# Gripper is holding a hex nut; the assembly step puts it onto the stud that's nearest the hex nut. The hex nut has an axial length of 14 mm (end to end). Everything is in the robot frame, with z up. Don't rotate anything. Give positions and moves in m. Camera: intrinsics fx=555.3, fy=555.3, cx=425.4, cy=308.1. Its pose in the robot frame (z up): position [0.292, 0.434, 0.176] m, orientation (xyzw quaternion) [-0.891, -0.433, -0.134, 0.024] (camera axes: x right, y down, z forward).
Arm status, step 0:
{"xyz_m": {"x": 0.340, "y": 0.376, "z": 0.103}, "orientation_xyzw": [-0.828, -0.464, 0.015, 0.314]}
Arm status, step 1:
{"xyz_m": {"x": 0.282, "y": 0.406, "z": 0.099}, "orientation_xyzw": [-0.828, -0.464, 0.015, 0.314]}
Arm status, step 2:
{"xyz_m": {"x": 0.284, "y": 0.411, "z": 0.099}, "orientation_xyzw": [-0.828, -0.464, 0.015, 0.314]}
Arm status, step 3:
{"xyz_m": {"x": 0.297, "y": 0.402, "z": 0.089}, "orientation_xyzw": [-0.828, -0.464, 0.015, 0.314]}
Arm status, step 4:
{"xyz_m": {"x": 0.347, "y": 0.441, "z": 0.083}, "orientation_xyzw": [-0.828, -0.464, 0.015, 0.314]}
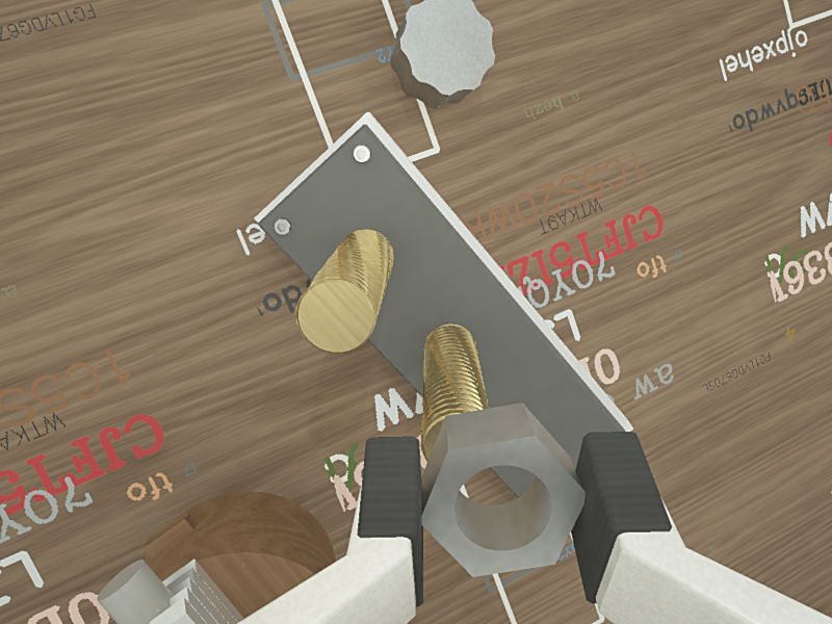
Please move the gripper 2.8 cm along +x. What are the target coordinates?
{"x": 0.375, "y": 0.441, "z": 0.083}
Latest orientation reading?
[-0.828, -0.464, 0.015, 0.314]
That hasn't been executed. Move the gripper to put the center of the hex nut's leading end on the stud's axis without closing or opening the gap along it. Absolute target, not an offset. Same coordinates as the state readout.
{"x": 0.343, "y": 0.436, "z": 0.081}
